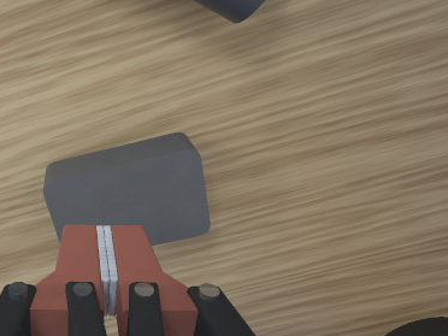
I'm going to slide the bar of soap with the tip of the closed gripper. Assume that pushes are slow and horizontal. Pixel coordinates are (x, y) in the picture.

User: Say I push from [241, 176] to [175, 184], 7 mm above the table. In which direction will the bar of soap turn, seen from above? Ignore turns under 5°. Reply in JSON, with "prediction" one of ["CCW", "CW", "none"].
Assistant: {"prediction": "none"}
